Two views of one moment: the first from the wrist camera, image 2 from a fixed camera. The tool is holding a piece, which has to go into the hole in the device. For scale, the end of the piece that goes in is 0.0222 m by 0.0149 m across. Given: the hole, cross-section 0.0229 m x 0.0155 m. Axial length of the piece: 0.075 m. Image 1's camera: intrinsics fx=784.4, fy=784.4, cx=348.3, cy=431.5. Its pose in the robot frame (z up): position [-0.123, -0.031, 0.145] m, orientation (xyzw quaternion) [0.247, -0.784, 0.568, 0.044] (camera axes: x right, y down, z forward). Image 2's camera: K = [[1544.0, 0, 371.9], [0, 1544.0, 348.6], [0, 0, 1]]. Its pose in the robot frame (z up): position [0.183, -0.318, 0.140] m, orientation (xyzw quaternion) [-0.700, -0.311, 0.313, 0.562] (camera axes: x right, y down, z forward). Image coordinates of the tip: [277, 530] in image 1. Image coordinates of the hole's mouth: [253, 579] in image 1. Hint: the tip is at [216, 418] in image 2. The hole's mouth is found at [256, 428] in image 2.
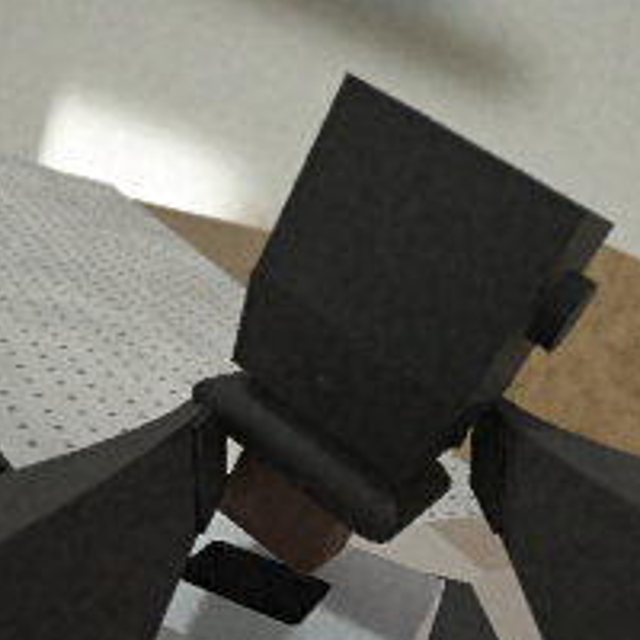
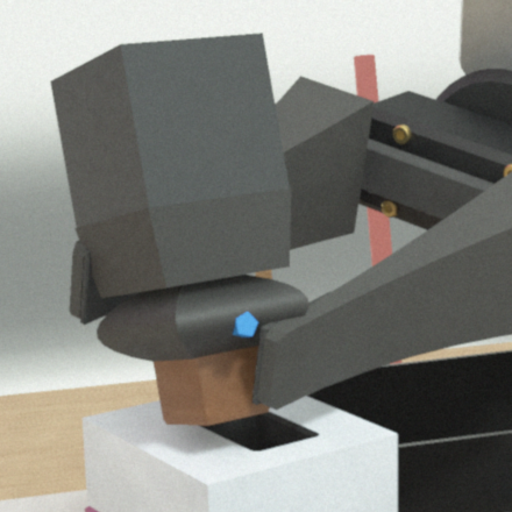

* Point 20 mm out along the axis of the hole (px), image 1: [275, 477]
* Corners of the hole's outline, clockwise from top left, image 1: [174, 574], [218, 541], [328, 585], [294, 624]
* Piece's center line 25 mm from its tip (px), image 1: [338, 423]
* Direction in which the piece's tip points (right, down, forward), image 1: [-0.46, 0.80, 0.38]
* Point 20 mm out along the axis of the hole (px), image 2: [254, 338]
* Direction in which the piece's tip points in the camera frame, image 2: [0.17, 0.98, 0.06]
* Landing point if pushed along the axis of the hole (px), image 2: [217, 440]
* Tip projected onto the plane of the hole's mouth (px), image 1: [272, 554]
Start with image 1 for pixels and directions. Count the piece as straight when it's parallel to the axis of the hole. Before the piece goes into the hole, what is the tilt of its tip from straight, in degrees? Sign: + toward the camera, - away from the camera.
-5.8°
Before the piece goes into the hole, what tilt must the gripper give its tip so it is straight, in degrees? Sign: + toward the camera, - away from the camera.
+5.8°
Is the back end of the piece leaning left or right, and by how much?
Right, 14.6°
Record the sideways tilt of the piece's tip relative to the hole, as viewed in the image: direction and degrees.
Left, 14.6°
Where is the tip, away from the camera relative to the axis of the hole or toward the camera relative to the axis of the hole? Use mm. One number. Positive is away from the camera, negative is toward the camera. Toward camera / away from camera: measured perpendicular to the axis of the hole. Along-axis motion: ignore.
11
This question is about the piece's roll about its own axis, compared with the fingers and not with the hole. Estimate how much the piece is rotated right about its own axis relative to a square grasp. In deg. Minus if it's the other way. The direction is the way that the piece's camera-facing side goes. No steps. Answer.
-27.8
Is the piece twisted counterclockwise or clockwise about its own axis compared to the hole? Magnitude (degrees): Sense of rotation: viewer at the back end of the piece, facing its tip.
5.3° clockwise
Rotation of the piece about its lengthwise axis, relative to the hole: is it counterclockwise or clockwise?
Clockwise
